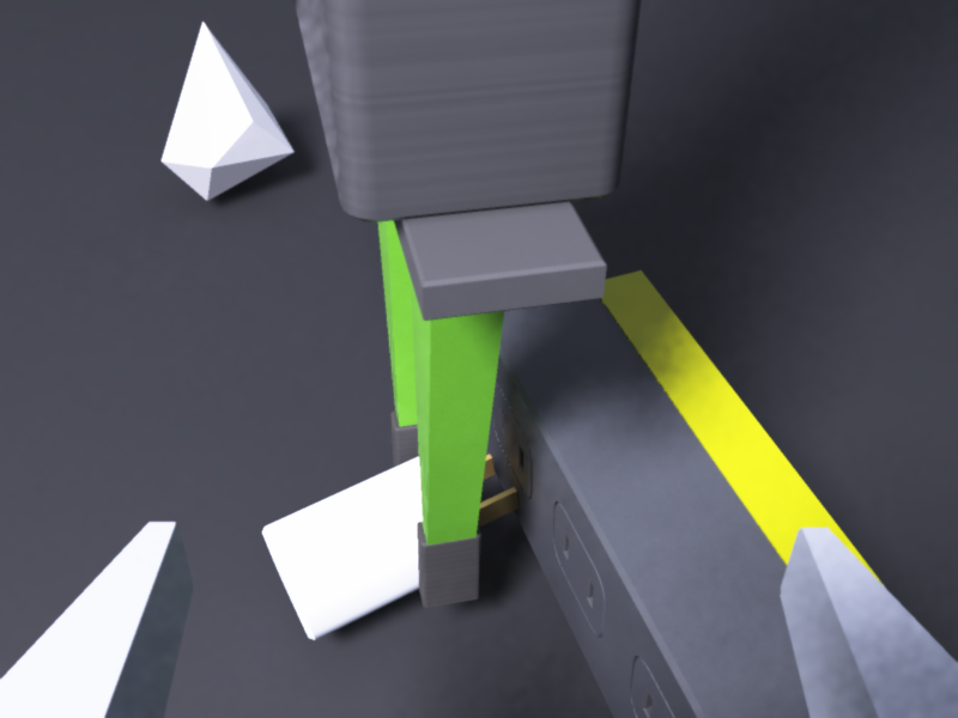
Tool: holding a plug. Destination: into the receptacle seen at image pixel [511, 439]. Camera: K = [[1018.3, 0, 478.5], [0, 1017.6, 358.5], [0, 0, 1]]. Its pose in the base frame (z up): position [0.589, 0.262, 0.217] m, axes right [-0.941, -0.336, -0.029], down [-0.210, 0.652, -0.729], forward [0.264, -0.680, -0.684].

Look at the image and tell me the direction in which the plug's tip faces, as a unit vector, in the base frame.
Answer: [-0.68, -0.73, 0.06]
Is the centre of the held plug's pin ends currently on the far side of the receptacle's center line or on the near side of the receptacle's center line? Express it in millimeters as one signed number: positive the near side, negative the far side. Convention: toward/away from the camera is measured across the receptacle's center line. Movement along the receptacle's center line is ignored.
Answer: -12.6
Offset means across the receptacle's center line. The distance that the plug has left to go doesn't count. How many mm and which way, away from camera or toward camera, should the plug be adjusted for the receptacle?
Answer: 12.6 mm toward the camera.
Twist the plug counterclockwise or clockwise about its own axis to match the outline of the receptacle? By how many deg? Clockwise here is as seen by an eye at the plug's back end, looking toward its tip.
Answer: 3° clockwise
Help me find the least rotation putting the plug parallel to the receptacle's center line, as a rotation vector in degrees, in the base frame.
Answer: [2, -3, -8]
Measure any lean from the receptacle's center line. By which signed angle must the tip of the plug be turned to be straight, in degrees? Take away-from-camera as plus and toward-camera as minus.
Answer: -2°
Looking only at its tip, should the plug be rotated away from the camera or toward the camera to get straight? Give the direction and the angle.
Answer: Toward the camera, 2°
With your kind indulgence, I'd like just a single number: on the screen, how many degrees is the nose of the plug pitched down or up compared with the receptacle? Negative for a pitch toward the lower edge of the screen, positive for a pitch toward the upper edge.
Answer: +9°
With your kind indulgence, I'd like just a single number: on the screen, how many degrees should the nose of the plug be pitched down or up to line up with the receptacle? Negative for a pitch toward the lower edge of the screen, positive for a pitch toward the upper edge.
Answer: -9°
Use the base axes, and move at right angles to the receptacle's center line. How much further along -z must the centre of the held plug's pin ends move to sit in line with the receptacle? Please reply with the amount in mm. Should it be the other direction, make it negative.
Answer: -15.3
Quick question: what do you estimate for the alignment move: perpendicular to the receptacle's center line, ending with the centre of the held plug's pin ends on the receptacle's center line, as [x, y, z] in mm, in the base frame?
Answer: [-0.7, 0.9, 15.3]
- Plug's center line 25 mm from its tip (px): [414, 523]
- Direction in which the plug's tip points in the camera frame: [0.88, -0.38, 0.28]
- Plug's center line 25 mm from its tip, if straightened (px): [408, 508]
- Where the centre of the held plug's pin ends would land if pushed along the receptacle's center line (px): [510, 478]
